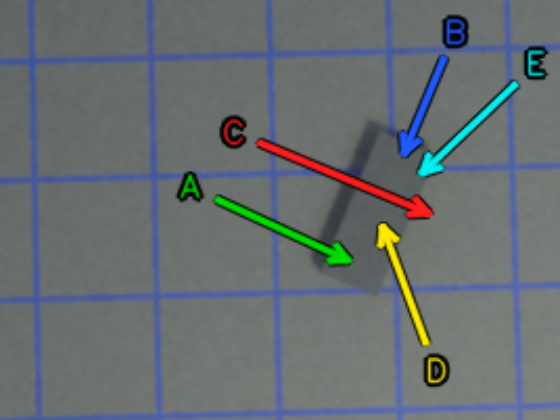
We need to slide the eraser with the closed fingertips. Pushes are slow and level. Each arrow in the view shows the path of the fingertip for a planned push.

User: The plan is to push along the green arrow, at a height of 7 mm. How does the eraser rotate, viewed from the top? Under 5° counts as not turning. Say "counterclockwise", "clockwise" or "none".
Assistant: counterclockwise
